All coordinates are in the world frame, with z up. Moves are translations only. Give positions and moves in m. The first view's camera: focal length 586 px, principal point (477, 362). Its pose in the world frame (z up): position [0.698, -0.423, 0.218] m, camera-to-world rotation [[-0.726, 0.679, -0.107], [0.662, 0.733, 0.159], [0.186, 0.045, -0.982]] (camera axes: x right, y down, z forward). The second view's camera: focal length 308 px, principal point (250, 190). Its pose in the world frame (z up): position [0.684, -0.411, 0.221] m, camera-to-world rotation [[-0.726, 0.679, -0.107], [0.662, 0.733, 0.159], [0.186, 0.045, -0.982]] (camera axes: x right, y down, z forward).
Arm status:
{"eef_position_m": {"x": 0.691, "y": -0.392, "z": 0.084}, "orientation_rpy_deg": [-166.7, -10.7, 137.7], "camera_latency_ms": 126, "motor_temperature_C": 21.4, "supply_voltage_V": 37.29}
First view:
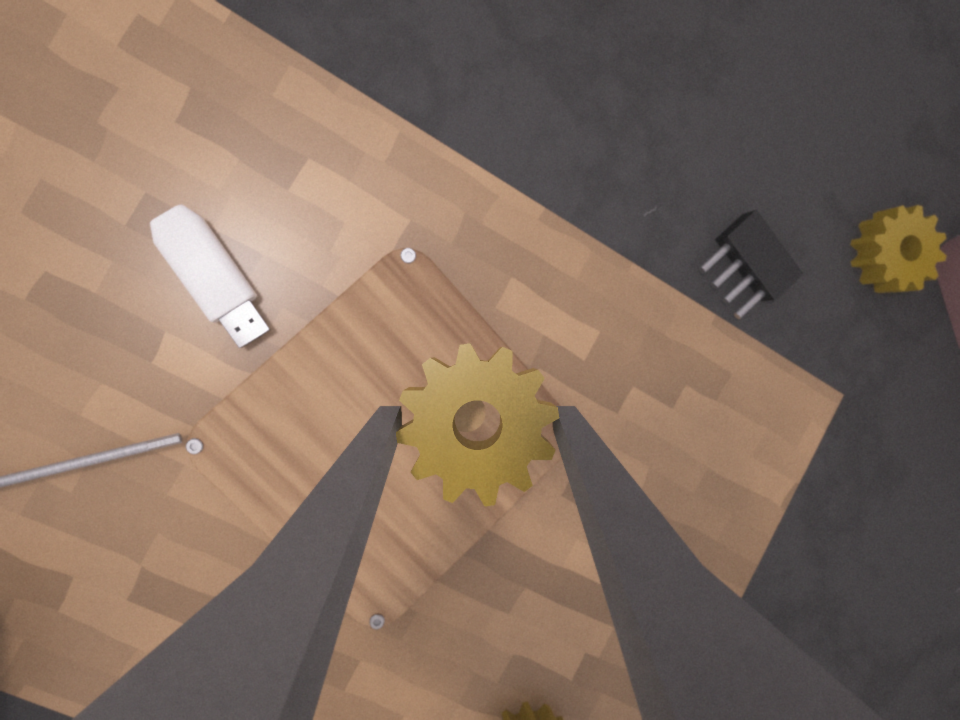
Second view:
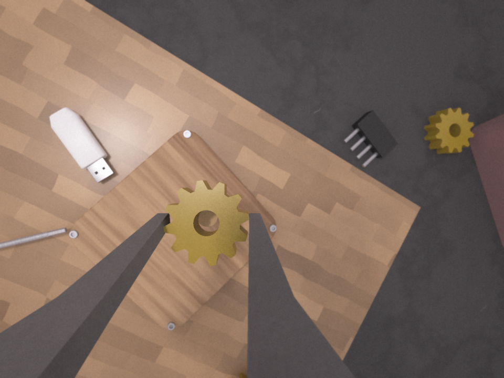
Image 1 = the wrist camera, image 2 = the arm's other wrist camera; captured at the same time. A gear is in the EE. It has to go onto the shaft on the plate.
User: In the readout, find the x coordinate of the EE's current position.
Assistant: 0.691
